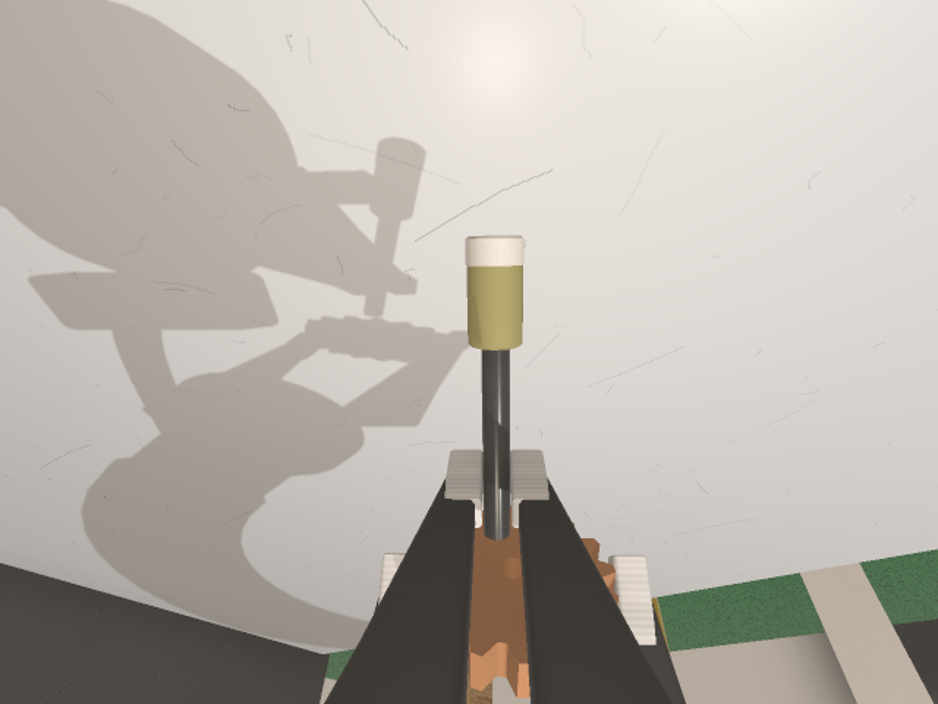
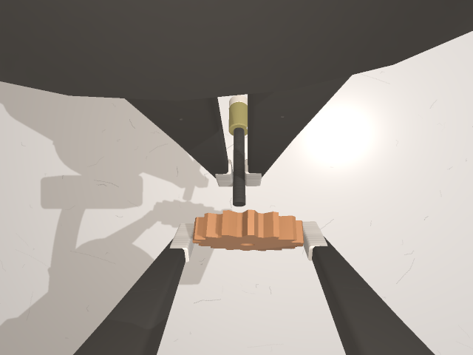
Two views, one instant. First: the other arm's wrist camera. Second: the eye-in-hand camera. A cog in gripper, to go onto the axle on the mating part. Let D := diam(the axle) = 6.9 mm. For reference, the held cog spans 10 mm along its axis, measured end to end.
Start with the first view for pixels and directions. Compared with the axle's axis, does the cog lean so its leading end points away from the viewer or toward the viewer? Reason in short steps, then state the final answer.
Leading end at (514, 568)
10 mm back along its center line: (512, 598)
If it were straight, that would be at (514, 601)
The difference has a component of 2.8 px away from the viewer
At about 2.67 px/mm, that's 2.8 / 2.67 = 1.0 mm
Its rear end leans asin(1.0 / 10) = 6° that way, so its leading end points toward the viewer
=> Toward

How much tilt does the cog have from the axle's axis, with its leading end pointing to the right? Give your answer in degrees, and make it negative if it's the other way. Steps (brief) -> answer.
Leading end at (514, 568)
10 mm back along its center line: (512, 598)
If it were straight, that would be at (514, 601)
The difference has a component of 1.5 px to the left
At about 3.7 px/mm, that's 1.5 / 3.7 = 0.4 mm
Its rear end leans asin(0.4 / 10) = 2° that way, so its leading end points to the right
=> +2
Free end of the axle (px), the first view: (497, 532)
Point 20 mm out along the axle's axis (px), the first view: (497, 599)
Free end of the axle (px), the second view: (239, 204)
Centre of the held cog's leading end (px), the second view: (248, 224)
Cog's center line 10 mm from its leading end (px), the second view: (247, 244)
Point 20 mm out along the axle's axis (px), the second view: (239, 242)
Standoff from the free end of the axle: 10.7 mm
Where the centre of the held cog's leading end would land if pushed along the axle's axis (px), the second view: (247, 204)
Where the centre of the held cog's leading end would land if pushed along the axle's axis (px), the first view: (514, 531)

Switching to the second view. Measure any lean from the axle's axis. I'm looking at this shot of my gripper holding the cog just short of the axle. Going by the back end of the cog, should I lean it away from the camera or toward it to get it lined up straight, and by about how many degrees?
Toward the camera, 6°

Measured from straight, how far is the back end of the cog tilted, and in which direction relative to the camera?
6°, away from the camera

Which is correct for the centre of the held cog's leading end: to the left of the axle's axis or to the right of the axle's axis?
Right
